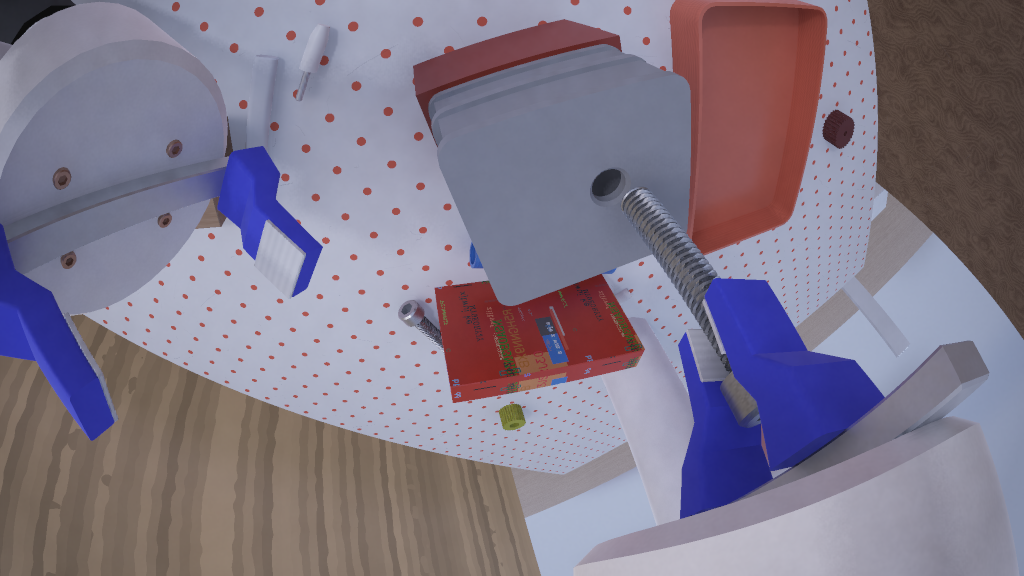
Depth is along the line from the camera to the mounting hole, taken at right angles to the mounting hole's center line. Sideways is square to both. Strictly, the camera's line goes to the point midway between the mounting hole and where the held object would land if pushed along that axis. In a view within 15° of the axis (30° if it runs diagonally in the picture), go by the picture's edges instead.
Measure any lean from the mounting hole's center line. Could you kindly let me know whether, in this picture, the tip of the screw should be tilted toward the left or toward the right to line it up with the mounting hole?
The tip should be tilted toward the left.
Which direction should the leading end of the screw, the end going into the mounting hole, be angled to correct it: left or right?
left
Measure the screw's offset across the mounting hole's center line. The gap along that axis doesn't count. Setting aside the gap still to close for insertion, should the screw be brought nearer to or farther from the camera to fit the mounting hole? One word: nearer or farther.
nearer
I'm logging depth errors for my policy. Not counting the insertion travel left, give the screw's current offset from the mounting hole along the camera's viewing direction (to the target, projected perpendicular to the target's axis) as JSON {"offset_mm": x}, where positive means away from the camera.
{"offset_mm": 4.2}
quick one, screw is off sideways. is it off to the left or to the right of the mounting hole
to the right
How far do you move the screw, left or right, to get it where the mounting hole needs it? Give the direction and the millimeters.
3.4 mm left
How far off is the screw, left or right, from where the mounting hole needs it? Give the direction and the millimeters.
3.4 mm right
